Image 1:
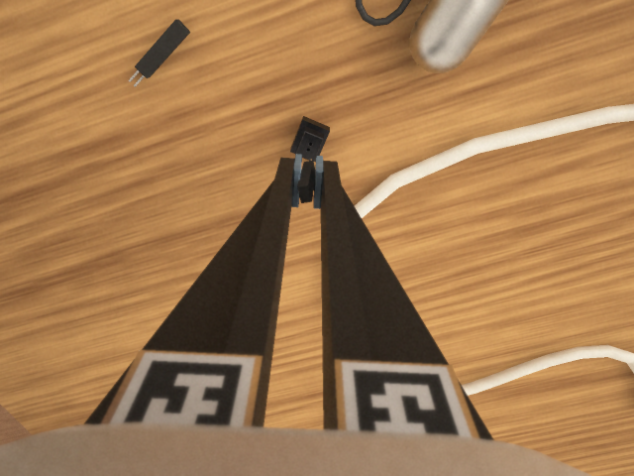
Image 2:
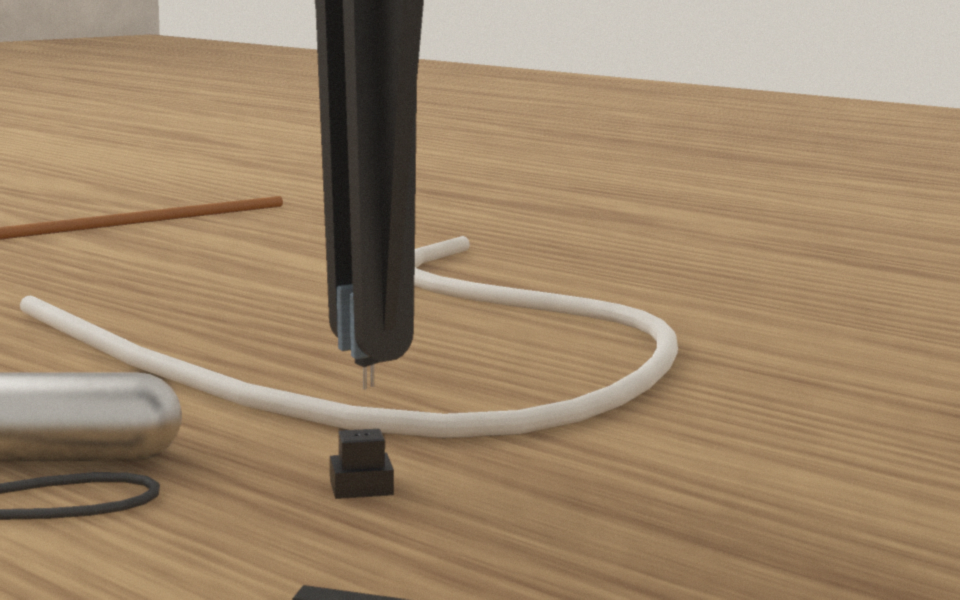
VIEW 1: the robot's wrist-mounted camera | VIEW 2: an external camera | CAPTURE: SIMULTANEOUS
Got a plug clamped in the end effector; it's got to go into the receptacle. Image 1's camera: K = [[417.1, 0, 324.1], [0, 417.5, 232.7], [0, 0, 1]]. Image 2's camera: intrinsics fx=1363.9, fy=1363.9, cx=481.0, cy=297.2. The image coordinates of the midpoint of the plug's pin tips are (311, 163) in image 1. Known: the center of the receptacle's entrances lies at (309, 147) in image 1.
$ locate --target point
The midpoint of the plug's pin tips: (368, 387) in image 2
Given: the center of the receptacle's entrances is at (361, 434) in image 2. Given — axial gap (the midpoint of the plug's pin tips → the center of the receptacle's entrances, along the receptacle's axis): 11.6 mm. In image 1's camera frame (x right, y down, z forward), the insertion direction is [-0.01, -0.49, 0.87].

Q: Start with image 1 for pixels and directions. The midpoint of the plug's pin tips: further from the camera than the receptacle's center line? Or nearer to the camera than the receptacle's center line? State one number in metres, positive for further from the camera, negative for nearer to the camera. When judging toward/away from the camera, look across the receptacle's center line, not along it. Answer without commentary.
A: +0.0025
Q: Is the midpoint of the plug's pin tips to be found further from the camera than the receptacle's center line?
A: yes
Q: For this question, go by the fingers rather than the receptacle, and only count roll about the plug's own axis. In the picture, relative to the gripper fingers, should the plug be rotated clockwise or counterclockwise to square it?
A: It should be rotated clockwise.
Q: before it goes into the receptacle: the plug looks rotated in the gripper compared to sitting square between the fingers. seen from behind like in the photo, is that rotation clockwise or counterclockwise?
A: counterclockwise
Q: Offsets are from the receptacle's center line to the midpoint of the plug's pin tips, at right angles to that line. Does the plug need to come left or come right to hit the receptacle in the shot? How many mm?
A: Left, 1.3 mm
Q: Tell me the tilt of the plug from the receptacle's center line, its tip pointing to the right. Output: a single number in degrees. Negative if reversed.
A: +3
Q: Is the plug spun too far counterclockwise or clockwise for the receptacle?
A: Counterclockwise
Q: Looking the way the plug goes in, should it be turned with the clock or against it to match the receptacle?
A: With it
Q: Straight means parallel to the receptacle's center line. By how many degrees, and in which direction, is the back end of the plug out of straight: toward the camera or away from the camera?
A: 2°, toward the camera
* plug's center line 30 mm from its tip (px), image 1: (305, 191)
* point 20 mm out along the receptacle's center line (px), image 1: (307, 163)
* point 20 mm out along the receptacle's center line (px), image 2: (361, 358)
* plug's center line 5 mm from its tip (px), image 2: (368, 369)
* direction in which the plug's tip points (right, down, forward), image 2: [-0.02, 0.95, 0.31]
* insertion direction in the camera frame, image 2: [-0.02, 0.97, 0.25]
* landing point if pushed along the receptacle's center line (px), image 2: (368, 431)
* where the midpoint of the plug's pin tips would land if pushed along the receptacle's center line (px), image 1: (312, 153)
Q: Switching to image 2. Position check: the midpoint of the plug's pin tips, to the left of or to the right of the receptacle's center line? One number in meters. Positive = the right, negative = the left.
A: +0.0017
